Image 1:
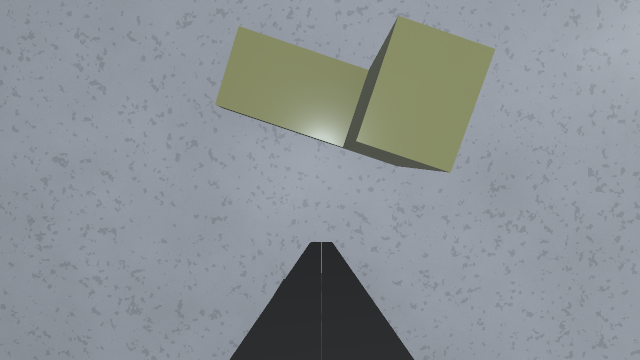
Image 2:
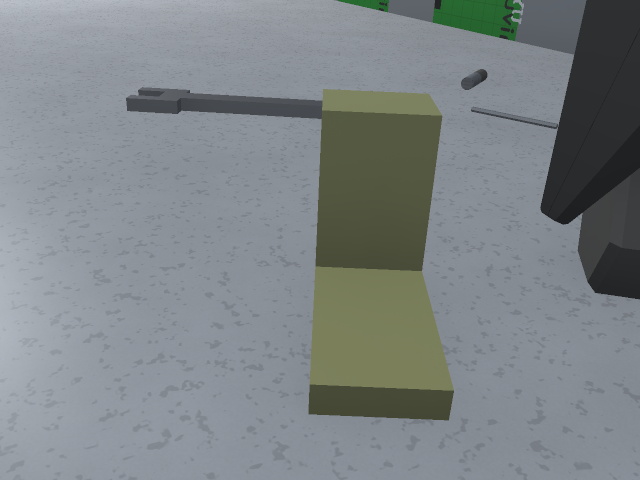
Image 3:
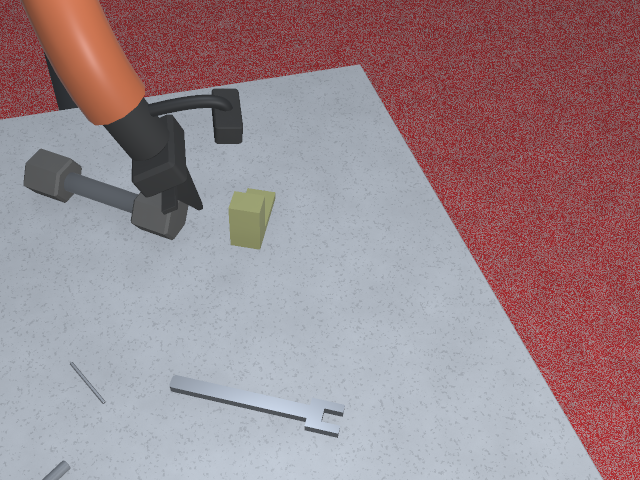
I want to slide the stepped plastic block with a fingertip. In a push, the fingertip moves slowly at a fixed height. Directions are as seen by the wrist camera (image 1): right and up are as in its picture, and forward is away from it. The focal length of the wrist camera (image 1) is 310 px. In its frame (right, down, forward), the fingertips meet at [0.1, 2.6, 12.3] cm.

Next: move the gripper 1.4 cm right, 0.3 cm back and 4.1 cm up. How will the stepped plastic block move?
It slides along with almost no turn.

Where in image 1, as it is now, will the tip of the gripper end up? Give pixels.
[356, 140]

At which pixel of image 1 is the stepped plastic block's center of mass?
[367, 105]

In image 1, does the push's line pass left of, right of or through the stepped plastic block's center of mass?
Through it

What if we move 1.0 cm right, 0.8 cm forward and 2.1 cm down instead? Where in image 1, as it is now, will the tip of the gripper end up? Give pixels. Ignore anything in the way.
[343, 290]

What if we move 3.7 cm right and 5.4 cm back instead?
[490, 298]
